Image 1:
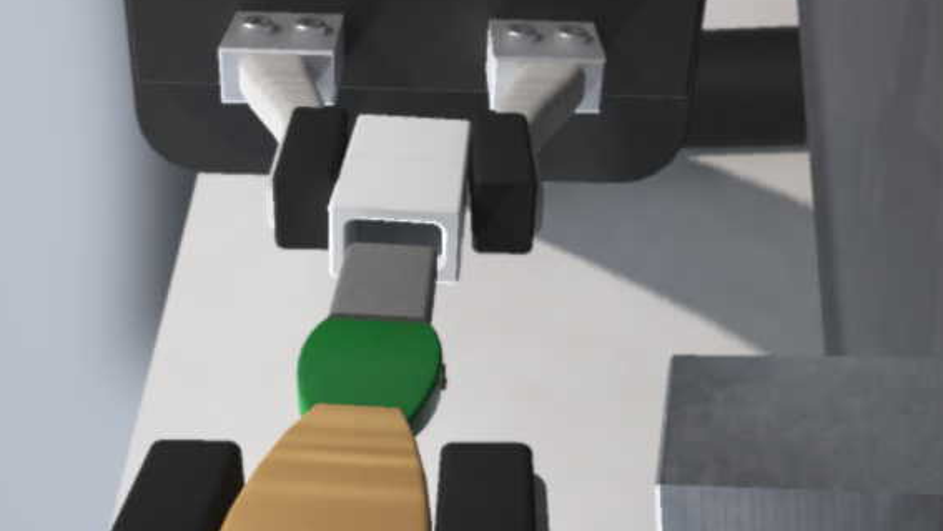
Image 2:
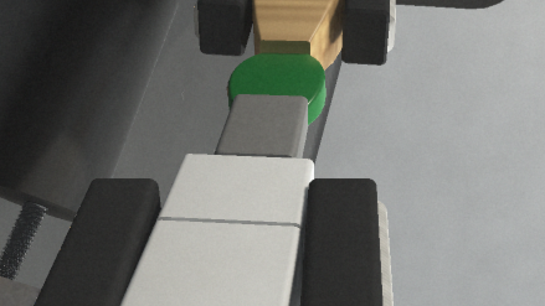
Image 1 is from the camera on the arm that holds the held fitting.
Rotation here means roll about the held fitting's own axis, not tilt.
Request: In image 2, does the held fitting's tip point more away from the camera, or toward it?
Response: Toward
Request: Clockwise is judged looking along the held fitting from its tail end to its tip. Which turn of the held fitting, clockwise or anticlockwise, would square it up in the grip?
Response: Anticlockwise
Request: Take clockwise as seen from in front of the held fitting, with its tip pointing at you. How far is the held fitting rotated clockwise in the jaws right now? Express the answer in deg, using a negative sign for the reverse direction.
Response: -3
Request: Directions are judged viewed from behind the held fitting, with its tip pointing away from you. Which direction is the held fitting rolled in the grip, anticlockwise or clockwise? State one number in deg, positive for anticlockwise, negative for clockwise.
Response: -3
